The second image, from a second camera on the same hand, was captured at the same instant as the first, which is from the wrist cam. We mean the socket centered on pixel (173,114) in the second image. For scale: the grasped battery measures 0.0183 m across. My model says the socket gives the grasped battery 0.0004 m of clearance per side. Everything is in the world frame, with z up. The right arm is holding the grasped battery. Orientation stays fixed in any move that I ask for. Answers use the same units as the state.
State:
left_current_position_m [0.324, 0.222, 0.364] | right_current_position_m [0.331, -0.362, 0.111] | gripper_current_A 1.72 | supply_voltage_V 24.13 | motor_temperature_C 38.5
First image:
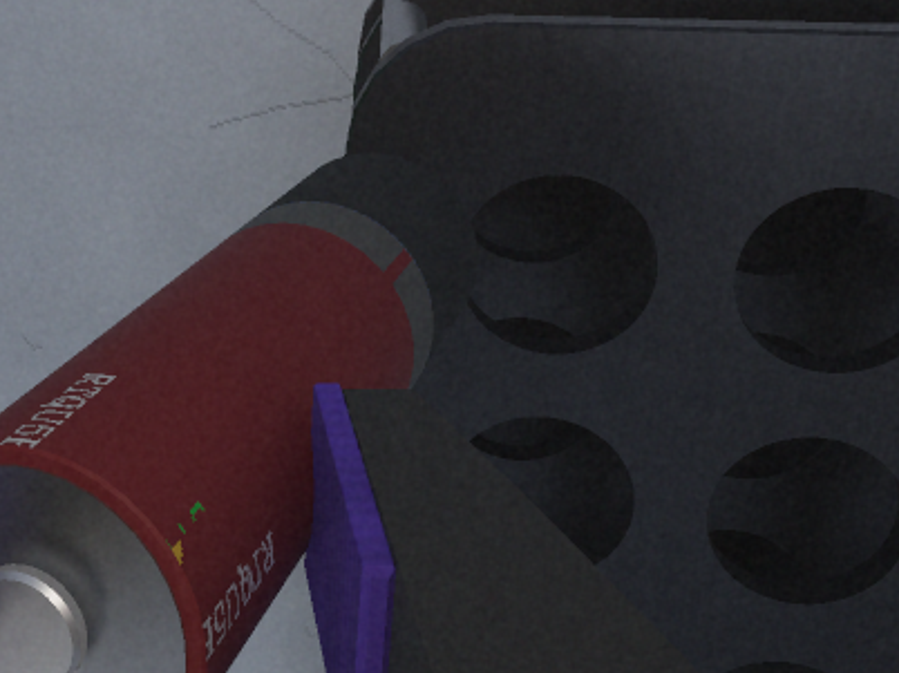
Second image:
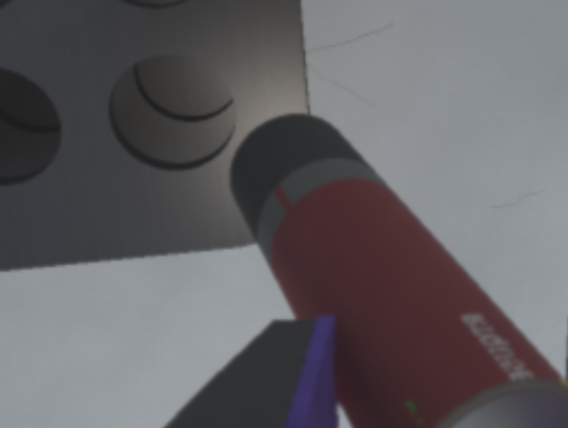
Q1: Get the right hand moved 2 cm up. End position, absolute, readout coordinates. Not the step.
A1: [0.331, -0.362, 0.131]
